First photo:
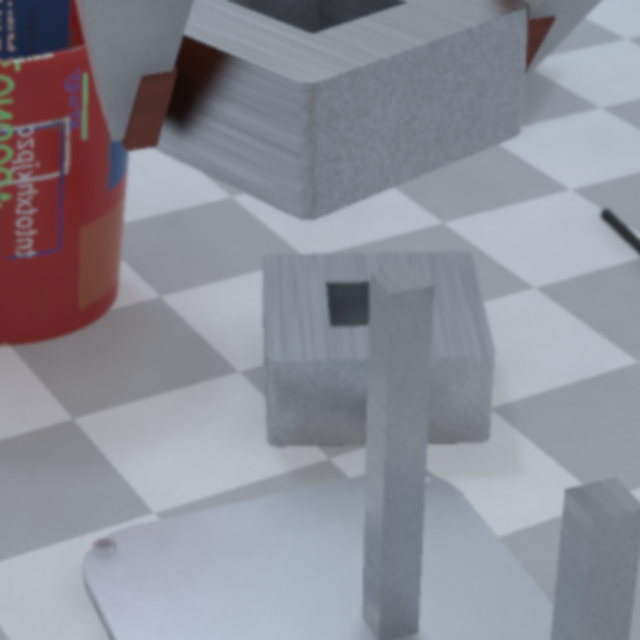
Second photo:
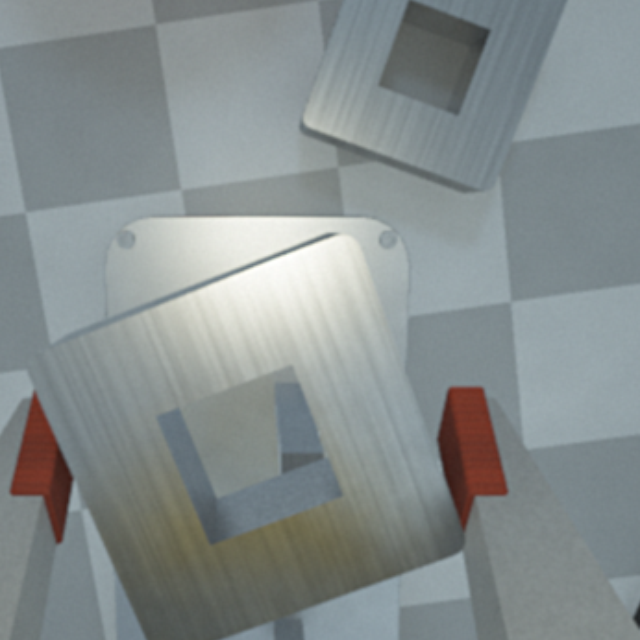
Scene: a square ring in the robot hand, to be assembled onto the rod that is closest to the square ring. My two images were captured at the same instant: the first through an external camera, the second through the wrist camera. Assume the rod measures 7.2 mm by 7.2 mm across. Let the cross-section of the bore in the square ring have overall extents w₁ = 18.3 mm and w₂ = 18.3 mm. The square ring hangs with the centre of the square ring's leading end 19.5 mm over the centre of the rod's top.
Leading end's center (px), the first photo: (315, 130)
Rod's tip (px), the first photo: (402, 278)
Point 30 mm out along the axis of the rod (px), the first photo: (408, 87)
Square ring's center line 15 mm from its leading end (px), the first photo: (315, 32)
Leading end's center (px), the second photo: (251, 421)
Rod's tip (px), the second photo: (302, 473)
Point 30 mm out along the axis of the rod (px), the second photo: (312, 534)
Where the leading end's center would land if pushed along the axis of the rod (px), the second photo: (252, 395)
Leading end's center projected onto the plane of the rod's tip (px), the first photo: (314, 249)
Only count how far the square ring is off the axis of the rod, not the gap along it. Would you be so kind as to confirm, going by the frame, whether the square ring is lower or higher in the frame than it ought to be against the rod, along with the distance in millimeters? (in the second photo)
Higher, 13.6 mm
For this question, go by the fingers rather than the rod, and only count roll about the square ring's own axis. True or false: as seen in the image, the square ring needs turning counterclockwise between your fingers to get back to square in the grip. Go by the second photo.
False
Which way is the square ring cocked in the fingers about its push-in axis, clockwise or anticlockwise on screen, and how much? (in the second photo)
anticlockwise, 21.2°
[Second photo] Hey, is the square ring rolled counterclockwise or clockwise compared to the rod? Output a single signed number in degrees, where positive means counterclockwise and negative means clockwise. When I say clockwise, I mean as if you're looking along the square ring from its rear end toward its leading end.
21.2
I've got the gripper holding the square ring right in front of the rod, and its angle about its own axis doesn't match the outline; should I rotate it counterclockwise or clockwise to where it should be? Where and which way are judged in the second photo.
Rotate it 21.2° clockwise.
